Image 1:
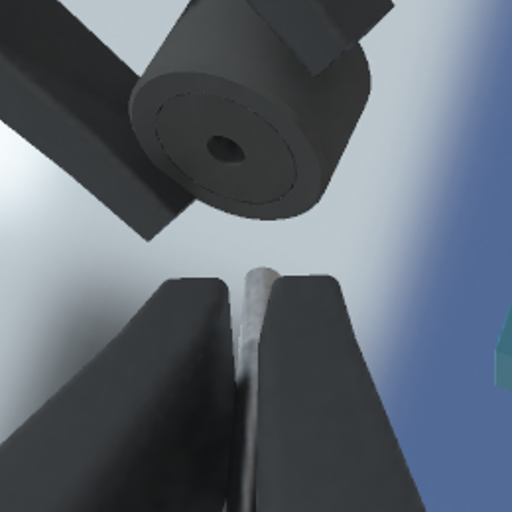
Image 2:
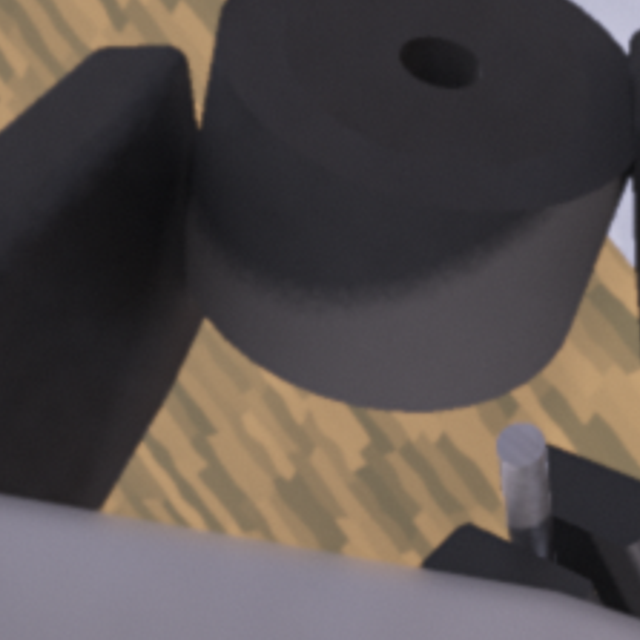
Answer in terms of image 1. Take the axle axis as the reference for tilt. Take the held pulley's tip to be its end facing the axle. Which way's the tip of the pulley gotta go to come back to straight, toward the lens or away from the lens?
Toward
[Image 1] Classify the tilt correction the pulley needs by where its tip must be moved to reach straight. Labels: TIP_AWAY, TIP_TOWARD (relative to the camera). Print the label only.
TIP_TOWARD
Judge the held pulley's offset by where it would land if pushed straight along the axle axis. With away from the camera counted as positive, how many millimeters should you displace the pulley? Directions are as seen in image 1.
-6.6 mm
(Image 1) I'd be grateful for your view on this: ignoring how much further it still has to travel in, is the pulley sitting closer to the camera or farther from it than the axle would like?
farther
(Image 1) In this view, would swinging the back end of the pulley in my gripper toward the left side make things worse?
No
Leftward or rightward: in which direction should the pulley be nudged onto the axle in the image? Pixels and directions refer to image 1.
Rightward
